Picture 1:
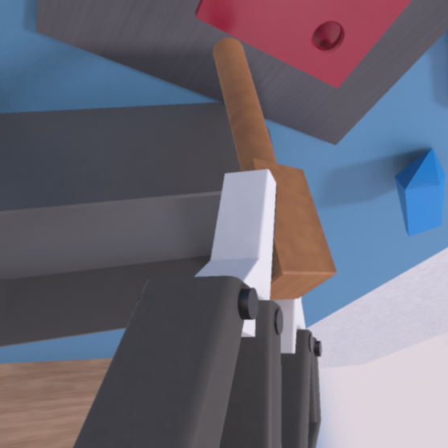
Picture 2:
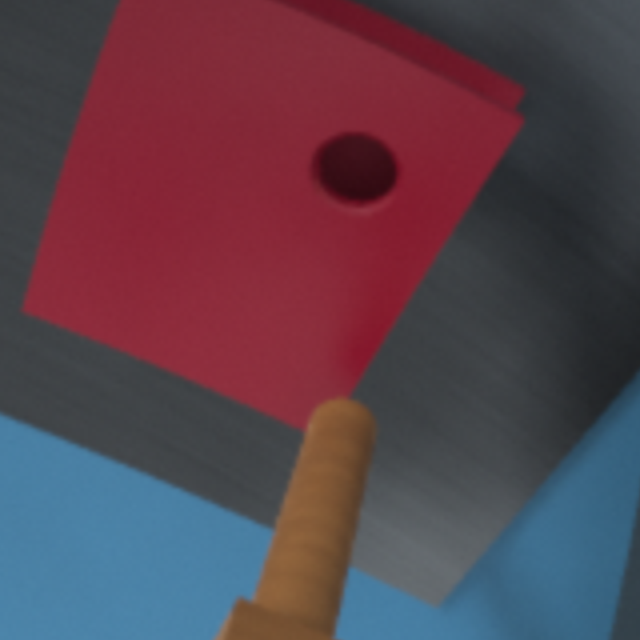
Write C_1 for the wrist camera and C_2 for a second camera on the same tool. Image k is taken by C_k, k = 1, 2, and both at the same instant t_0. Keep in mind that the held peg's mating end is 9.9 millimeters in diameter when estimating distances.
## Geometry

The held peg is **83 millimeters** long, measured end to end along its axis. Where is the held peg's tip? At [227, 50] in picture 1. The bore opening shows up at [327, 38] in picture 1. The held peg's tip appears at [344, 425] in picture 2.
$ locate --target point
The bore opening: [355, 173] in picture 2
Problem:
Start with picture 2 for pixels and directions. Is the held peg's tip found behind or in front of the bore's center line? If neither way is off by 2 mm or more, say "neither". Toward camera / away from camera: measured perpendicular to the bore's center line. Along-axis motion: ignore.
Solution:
Behind

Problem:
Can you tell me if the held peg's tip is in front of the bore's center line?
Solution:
No

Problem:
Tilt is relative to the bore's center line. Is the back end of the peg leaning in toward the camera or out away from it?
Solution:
toward
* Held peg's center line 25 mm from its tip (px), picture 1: [242, 105]
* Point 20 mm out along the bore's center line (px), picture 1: [341, 74]
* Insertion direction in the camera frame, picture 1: [-0.18, -0.86, 0.48]
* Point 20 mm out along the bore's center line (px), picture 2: [328, 223]
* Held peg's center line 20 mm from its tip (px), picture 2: [324, 498]
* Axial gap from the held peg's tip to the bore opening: 8.9 mm
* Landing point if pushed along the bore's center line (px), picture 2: [354, 394]
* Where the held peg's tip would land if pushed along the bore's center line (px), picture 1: [225, 34]
